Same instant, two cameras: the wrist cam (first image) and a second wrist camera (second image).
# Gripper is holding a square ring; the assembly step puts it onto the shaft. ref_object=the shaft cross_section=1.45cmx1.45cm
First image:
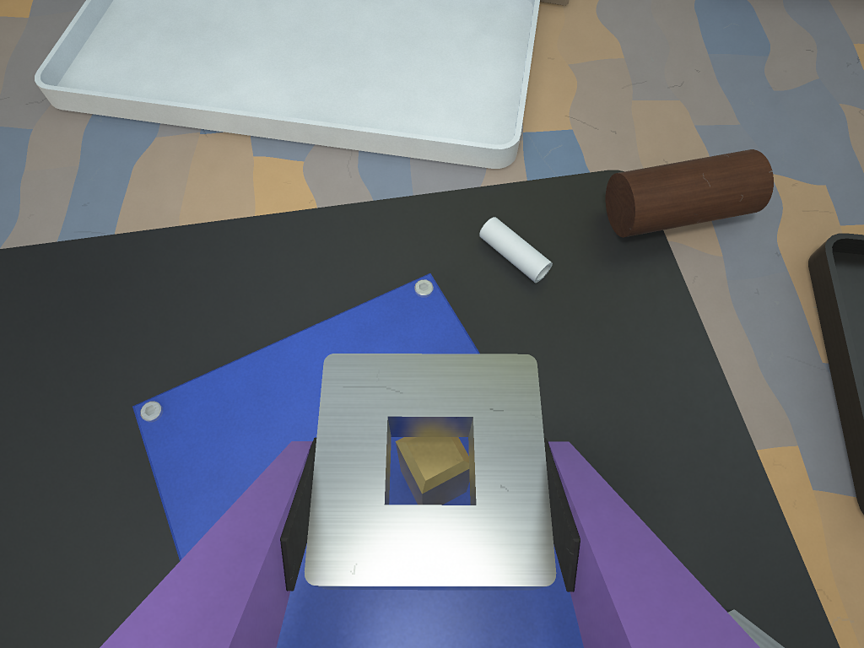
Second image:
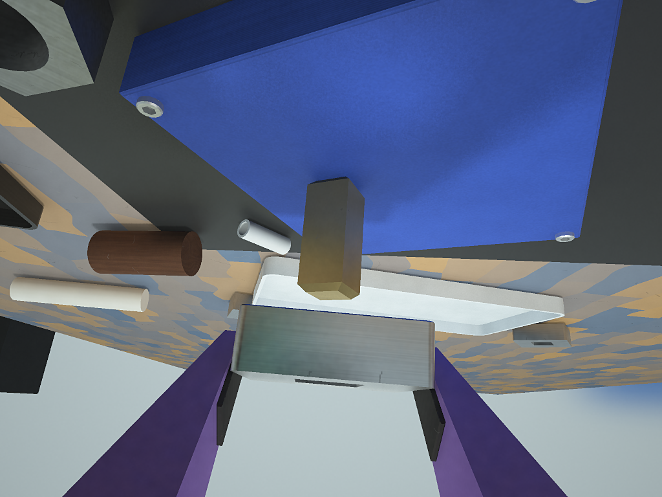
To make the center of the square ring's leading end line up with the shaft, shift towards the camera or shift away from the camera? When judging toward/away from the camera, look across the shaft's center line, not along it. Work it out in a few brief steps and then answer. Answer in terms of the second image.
The second image: leading end at [331, 328], shaft at [328, 295]
The first image: leading end at [429, 476], shaft at [434, 451]
Let g be the gap along the axis, d the offset away from the second image's camera, and s the offset to the right in the second image
s ≈ 1.6 mm
In the second image it looks 8.8 mm out along the axis: 0.97 g + 0.24 d = 8.8
In the first image it looks -5.3 mm out along the axis: 0.25 g + 0.96 d - 0.09 s = -5.3
Solving: g = 11.1 mm, d = -8.3 mm
Final answer: away
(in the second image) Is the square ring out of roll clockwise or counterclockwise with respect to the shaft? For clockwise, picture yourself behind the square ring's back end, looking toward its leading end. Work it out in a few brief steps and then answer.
Across its leading end, its midline runs from [249, 320] to [413, 335]
Matched to the shaft, that would run from [262, 327] to [413, 328]
So it's rolled about 28° clockwise
Final answer: clockwise
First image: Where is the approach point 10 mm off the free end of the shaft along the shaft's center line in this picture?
[435, 440]
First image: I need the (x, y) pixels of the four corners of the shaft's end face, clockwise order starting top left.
[405, 442], [443, 423], [463, 460], [425, 480]
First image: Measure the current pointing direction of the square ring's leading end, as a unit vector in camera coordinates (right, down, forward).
[0.00, 0.46, 0.89]
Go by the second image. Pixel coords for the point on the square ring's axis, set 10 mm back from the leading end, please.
[329, 364]
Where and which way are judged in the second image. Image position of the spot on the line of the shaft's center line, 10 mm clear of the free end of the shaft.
[326, 328]
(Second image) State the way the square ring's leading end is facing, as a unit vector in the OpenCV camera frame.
[0.08, -0.94, 0.33]
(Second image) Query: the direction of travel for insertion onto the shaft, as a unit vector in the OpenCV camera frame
[0.08, -0.94, 0.34]
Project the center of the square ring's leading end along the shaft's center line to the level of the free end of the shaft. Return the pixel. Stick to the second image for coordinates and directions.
[334, 289]
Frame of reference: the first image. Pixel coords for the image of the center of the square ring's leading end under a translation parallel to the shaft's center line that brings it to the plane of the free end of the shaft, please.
[429, 486]
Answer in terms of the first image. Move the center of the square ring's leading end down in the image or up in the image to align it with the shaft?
up
